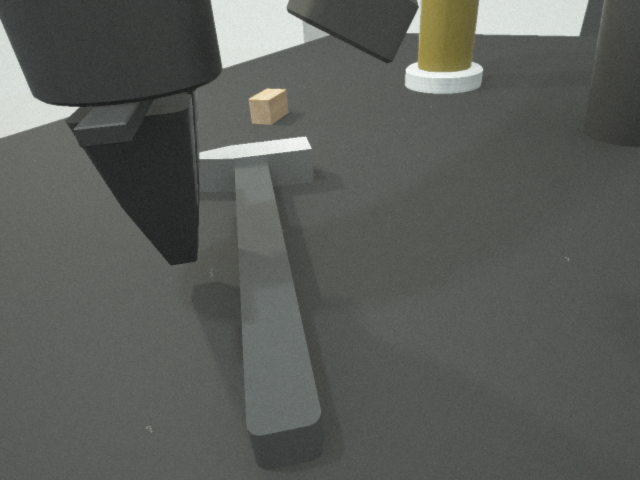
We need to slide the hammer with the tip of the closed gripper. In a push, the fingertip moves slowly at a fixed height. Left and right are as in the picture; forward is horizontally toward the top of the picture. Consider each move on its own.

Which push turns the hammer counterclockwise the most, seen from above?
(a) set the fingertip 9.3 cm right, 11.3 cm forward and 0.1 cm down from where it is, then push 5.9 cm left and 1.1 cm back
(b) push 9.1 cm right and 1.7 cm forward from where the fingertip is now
(b)
